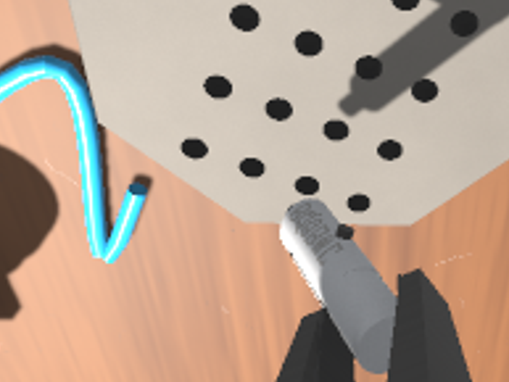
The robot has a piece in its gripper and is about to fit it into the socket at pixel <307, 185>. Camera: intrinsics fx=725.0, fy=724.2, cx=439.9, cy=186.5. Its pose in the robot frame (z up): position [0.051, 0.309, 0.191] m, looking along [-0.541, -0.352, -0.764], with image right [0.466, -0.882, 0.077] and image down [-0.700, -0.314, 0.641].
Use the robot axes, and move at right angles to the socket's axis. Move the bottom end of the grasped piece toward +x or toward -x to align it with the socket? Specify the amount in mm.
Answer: 11 mm -x
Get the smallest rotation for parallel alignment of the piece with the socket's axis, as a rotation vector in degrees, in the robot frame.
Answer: [-16, -21, 0]
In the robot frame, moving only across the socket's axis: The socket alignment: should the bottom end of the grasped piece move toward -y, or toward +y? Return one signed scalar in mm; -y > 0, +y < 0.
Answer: 6
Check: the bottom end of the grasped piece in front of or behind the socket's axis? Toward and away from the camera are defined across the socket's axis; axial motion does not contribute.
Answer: In front
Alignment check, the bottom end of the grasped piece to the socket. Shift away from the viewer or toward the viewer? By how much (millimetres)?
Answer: 13 mm away
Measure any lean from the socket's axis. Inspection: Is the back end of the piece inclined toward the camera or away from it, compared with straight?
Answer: The back end is inclined 16° toward the camera.
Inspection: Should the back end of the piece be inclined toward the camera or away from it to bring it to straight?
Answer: The back end should be inclined 16° away from the camera.
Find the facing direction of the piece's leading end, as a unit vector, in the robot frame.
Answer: [-0.35, 0.26, -0.90]
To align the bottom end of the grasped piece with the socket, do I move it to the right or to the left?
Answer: Right
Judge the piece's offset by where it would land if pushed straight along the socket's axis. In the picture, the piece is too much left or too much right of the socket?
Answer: Too much left
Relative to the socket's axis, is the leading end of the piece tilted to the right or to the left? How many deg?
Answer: 21° left
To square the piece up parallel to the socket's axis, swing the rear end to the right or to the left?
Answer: Left
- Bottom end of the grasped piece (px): [296, 213]
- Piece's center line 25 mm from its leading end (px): [328, 257]
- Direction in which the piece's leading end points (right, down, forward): [-0.46, -0.41, 0.78]
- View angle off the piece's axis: 33°
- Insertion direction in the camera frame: [-0.08, -0.64, 0.76]
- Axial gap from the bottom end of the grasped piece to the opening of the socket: 27 mm
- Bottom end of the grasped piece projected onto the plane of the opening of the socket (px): [303, 153]
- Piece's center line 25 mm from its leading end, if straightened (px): [289, 280]
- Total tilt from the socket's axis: 26°
